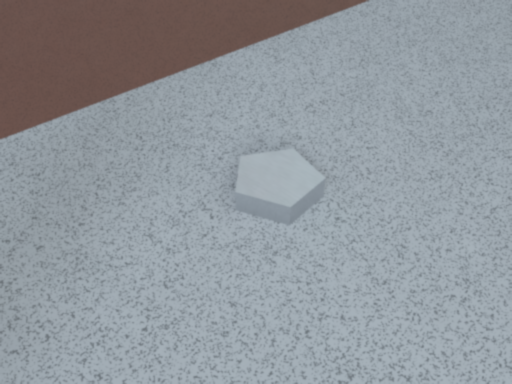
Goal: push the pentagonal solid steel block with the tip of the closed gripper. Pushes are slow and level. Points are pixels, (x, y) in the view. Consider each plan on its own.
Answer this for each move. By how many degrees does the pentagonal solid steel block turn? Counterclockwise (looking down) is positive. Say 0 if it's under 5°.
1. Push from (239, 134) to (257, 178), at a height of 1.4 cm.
33
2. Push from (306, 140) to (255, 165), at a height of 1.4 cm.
35
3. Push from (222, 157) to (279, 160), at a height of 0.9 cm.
-36
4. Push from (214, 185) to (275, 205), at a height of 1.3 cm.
44
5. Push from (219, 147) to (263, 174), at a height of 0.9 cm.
0
